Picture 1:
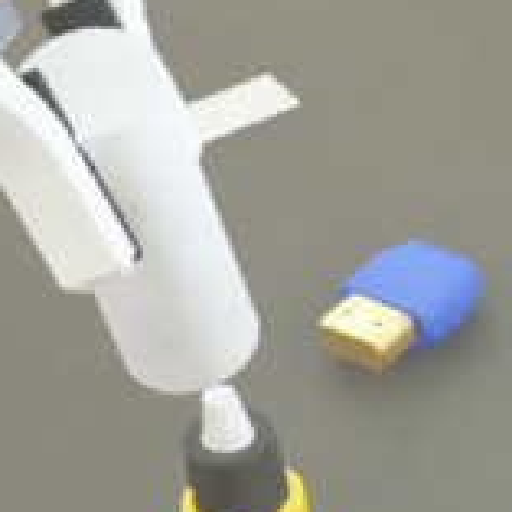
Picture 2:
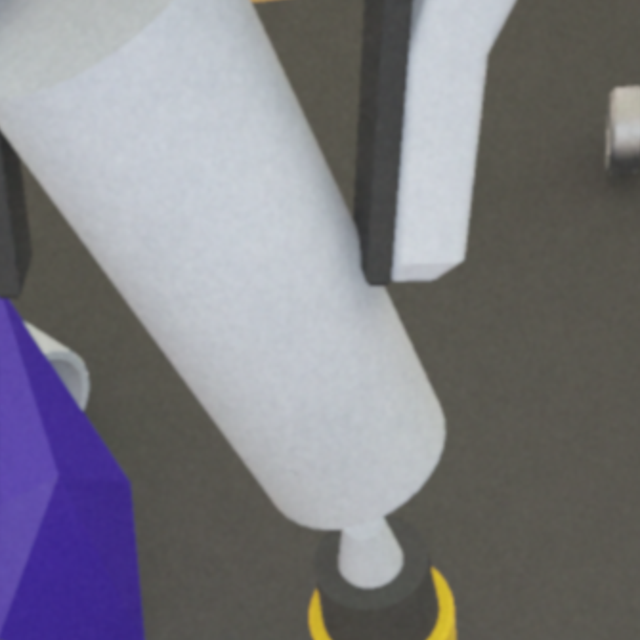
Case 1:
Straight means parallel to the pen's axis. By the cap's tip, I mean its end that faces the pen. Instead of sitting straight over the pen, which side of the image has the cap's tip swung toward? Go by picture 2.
Right
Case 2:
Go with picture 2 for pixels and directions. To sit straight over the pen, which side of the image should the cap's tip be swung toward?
Left
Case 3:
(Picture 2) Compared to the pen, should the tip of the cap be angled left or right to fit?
Left.
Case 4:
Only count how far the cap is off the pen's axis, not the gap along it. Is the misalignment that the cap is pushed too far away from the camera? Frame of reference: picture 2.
Yes
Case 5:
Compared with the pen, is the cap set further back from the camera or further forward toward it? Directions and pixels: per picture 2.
Further back
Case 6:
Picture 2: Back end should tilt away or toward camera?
toward
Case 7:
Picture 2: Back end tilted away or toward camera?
away
